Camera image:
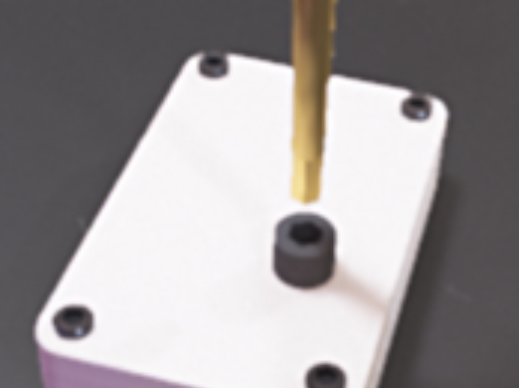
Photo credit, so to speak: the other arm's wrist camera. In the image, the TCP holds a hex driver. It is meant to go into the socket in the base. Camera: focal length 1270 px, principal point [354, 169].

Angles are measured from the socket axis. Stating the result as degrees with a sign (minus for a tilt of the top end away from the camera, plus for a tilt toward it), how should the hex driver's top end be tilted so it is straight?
-3°
